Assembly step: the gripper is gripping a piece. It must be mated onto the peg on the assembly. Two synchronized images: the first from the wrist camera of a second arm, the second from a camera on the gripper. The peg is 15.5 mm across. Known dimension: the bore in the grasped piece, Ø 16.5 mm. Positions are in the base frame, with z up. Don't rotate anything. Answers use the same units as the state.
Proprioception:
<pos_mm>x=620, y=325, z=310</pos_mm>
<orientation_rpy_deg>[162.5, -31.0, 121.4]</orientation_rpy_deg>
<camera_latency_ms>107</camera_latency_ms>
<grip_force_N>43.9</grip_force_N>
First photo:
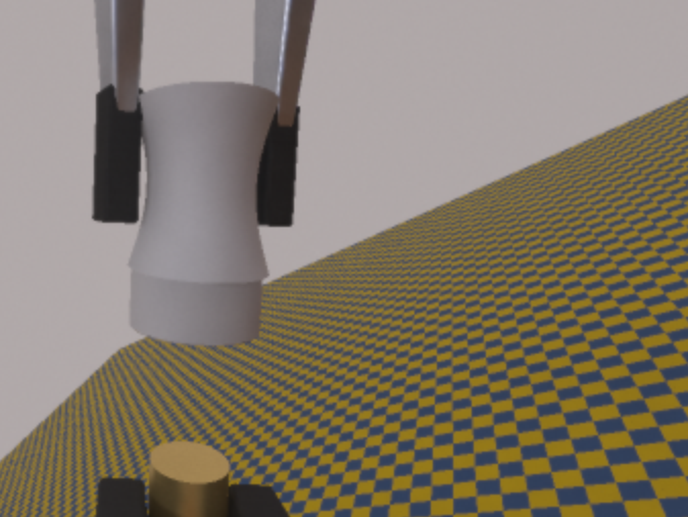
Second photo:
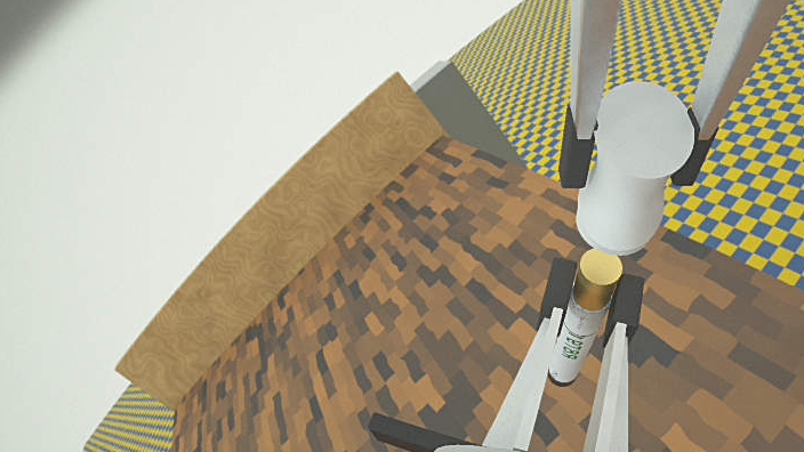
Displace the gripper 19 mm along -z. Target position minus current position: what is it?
x=0, y=0, z=-19
